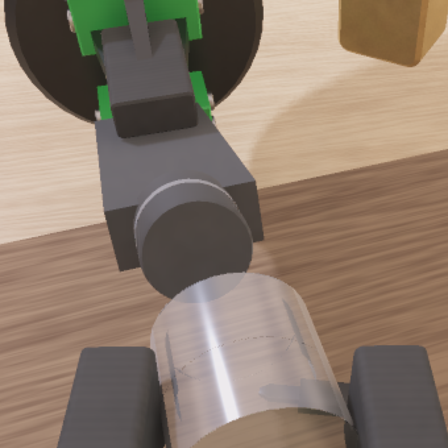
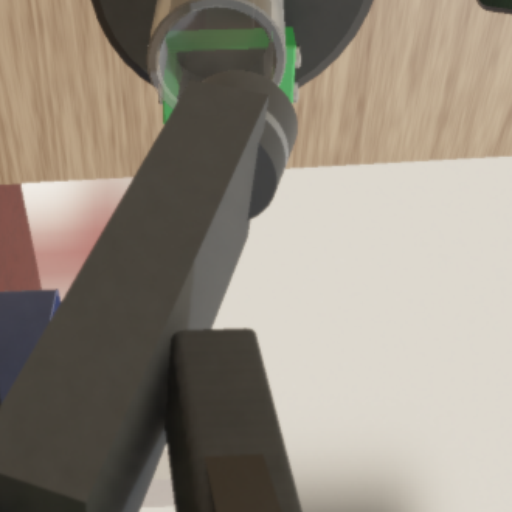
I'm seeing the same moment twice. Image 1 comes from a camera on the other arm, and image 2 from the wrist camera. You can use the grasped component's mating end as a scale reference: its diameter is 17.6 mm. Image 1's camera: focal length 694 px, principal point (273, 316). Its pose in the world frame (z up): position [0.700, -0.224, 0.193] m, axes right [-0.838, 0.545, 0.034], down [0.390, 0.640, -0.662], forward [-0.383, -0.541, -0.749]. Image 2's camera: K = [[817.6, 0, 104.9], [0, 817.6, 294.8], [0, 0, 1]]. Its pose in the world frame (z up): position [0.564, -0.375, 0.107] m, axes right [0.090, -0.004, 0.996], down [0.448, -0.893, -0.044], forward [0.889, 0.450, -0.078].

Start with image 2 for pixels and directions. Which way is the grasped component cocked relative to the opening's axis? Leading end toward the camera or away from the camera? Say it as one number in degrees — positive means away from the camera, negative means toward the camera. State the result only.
-1
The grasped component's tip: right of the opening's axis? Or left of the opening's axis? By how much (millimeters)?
Right, 4.5 mm
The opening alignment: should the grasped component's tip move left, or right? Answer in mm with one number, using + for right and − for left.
-4.5
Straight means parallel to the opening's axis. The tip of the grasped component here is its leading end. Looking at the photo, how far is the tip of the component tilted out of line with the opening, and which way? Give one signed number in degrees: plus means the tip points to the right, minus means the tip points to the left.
14°
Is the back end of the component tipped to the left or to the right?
left
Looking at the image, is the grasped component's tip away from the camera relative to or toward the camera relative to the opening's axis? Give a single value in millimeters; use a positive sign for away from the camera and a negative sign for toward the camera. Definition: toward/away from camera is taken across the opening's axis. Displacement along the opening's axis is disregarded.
2.2
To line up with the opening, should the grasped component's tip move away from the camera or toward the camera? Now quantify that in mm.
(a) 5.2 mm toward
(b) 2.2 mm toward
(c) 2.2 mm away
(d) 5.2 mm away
b
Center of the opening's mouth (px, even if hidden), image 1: (230, 333)
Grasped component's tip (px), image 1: (197, 254)
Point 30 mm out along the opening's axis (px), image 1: (198, 216)
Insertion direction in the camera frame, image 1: [0.23, 0.66, -0.71]
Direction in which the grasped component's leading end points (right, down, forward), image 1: [0.24, 0.46, -0.85]
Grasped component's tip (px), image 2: (241, 119)
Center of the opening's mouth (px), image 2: (215, 63)
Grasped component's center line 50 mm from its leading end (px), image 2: (131, 353)
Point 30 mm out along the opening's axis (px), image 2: (208, 168)
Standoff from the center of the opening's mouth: 13.6 mm
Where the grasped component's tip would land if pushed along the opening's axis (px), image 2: (242, 75)
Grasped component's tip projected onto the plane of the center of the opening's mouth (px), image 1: (213, 313)
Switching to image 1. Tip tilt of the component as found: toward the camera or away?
As found, the tip is tilted 14° toward the camera.
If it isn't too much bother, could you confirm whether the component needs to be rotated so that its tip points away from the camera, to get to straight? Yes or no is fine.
Yes
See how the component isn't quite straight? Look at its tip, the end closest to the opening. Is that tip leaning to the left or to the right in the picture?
Right
